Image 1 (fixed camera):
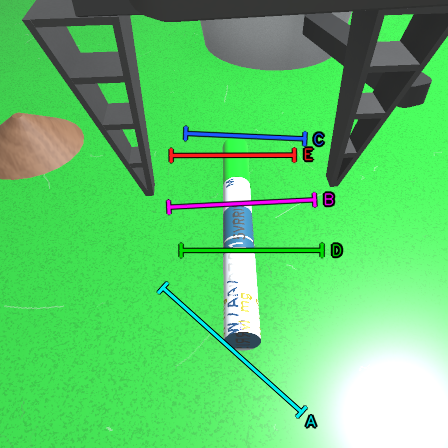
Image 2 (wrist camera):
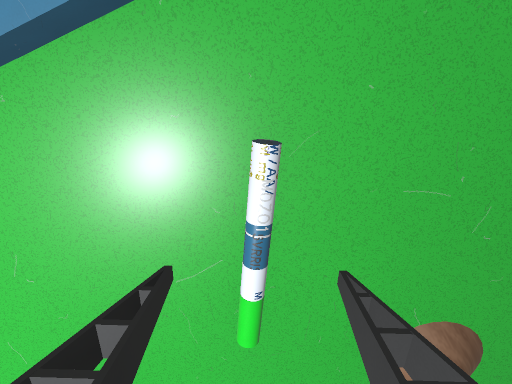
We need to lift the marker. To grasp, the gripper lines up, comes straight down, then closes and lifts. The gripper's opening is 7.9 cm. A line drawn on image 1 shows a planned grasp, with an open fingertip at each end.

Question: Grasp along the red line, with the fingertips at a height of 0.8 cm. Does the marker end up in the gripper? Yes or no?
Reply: Yes
